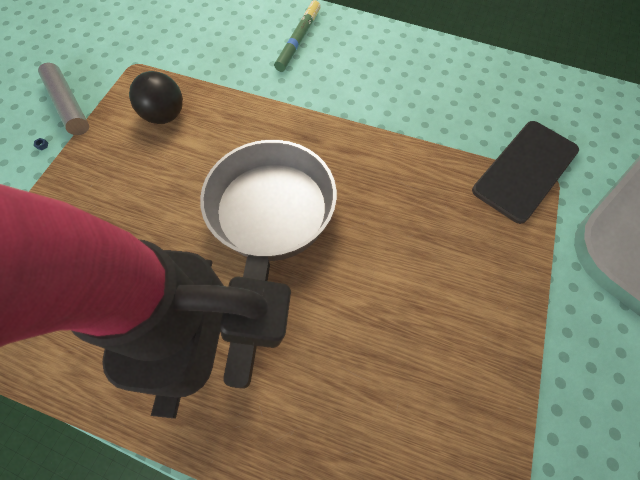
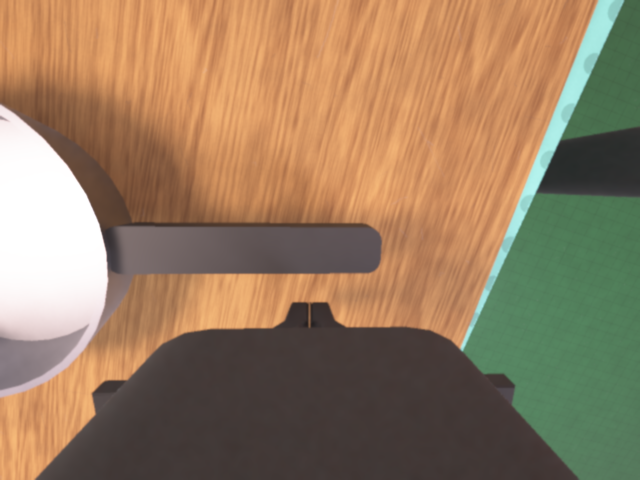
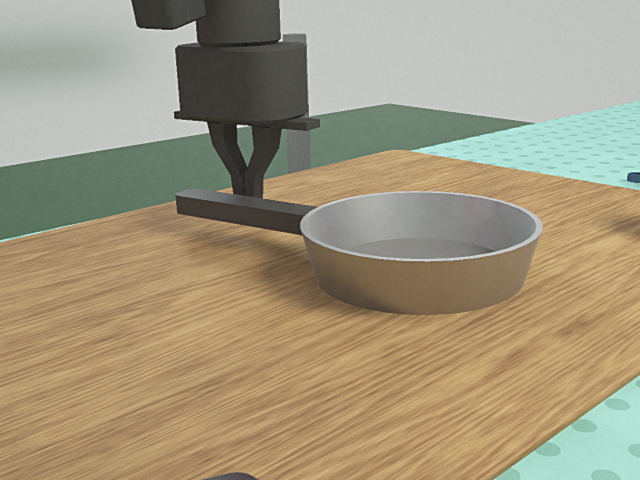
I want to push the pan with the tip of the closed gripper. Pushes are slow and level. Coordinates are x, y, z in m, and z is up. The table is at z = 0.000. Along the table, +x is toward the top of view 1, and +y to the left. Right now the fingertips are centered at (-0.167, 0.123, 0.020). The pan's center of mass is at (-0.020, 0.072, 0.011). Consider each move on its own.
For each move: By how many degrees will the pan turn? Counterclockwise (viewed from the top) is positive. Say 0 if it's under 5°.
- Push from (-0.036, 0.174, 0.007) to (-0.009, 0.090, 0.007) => -22
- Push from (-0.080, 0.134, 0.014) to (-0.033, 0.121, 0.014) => -20
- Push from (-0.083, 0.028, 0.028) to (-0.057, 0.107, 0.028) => -33
